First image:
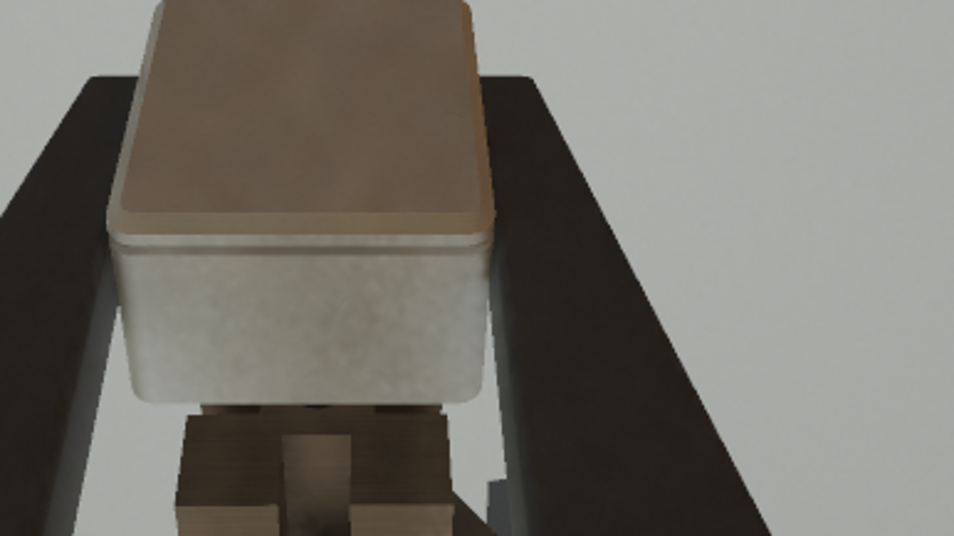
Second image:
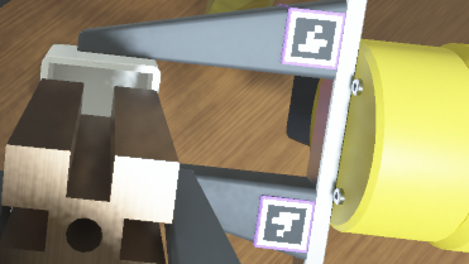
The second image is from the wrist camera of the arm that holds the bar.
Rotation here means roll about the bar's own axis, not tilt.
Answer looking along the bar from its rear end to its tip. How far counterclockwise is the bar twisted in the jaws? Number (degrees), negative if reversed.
-7

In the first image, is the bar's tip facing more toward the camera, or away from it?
Toward
